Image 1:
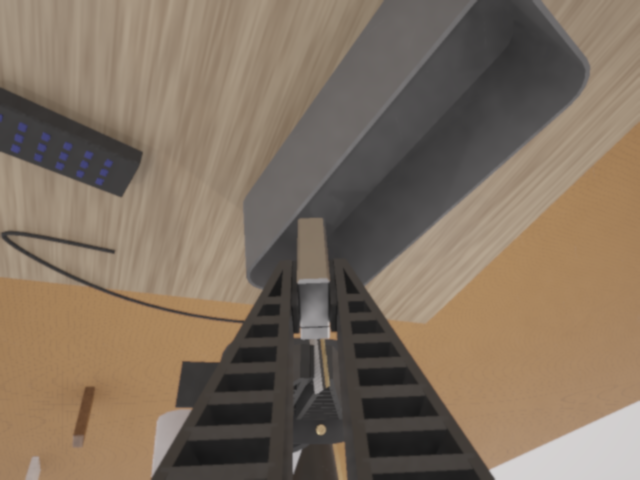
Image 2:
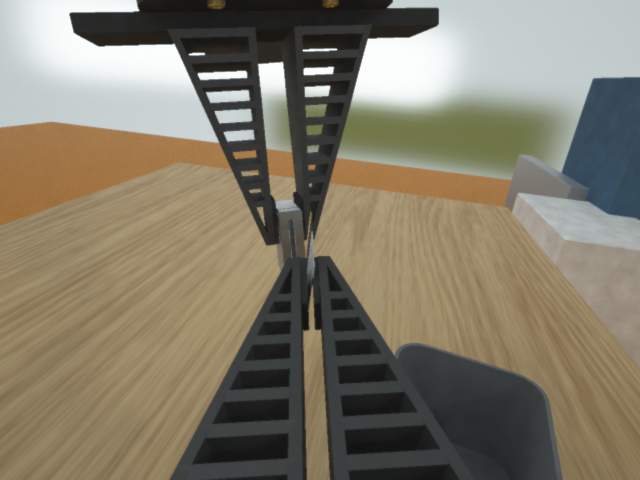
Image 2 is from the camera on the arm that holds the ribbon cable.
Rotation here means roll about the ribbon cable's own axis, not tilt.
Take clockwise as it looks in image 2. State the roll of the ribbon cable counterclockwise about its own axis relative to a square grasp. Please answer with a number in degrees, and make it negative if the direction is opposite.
-7
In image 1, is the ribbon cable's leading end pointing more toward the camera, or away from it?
toward
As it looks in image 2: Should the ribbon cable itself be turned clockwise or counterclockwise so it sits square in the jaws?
counterclockwise
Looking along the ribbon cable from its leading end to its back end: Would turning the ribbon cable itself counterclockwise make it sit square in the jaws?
no
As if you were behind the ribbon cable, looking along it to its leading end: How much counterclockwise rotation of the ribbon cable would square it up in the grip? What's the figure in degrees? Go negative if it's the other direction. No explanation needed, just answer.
7
